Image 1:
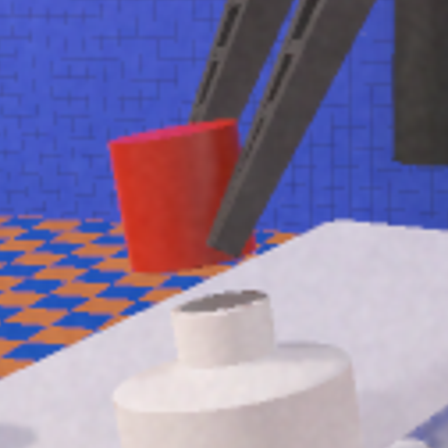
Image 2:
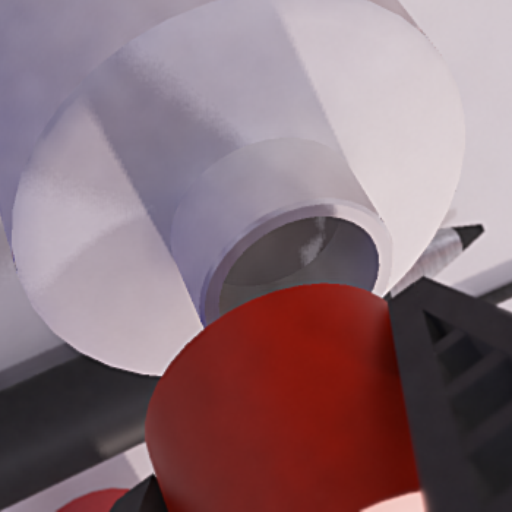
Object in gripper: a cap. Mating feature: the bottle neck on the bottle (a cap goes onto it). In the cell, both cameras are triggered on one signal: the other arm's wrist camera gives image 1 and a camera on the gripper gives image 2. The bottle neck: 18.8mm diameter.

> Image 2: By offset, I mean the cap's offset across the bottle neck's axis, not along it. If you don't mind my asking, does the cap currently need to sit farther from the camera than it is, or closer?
closer
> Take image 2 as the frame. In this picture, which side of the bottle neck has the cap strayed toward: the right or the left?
It has strayed toward the left.
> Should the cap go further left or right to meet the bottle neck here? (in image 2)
right
